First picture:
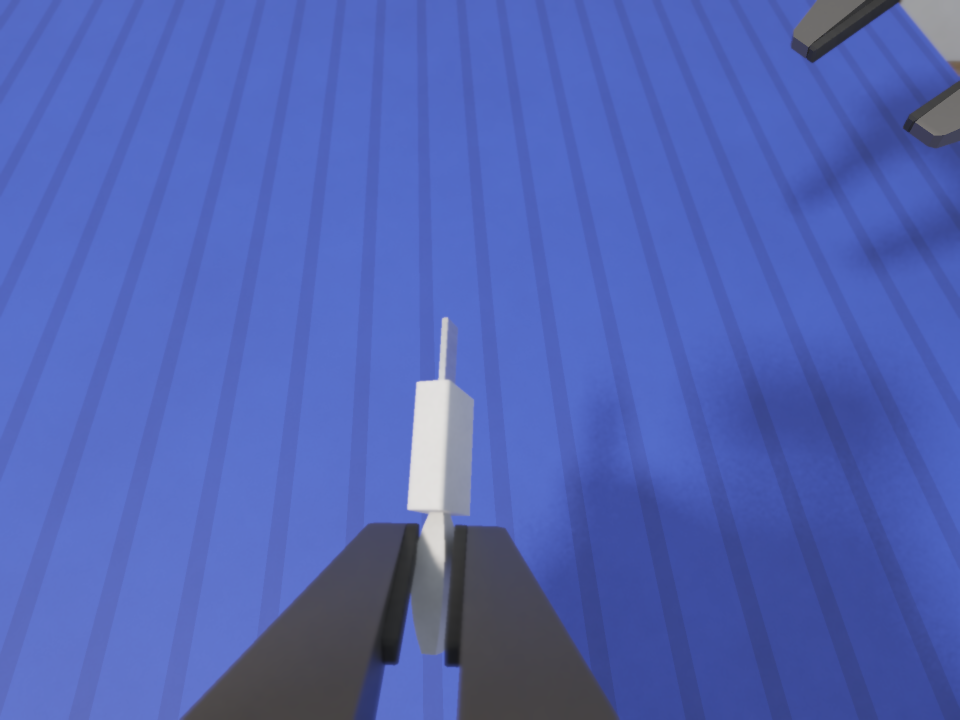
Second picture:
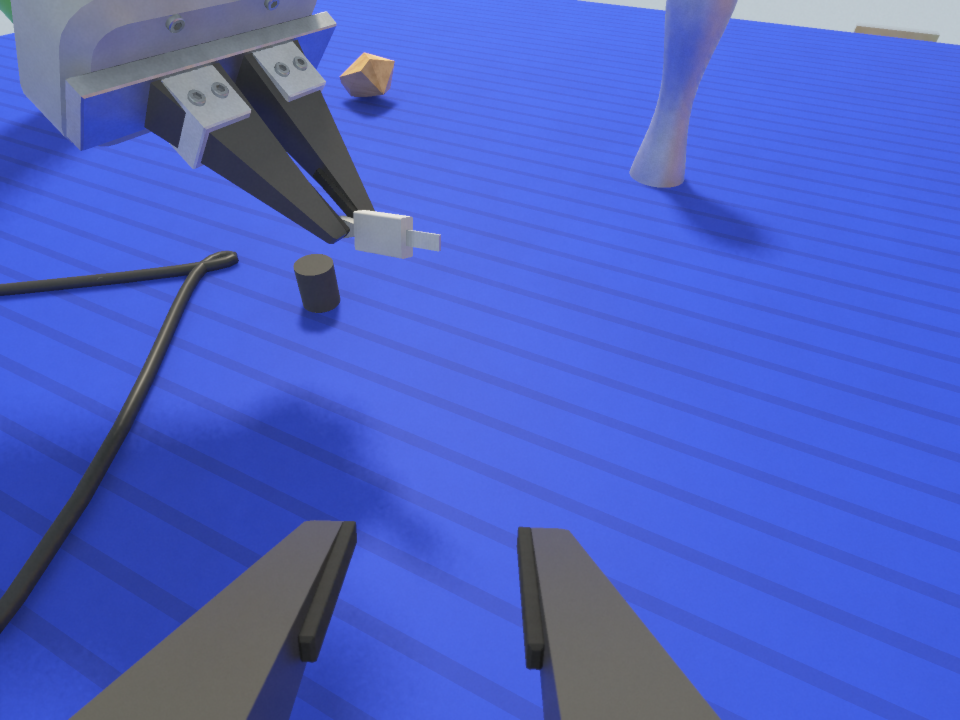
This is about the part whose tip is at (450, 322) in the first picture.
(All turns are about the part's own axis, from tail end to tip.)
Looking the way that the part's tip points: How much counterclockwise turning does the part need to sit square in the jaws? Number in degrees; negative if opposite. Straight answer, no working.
-18.9
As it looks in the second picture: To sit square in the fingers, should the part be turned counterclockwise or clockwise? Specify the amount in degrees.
counterclockwise, 18.9°
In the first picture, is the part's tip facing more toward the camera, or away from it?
away
